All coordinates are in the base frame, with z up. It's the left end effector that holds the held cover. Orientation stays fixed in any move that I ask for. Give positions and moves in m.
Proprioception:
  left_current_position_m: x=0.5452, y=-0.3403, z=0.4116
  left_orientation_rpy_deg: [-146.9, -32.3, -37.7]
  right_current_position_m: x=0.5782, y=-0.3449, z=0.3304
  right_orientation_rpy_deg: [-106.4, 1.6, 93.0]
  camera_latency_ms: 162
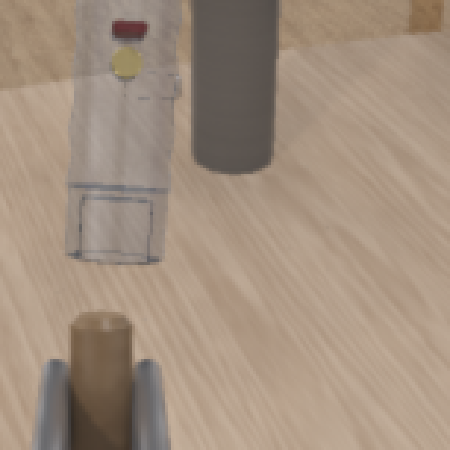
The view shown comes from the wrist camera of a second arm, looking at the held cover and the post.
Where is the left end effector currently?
x=0.5452, y=-0.3403, z=0.4116
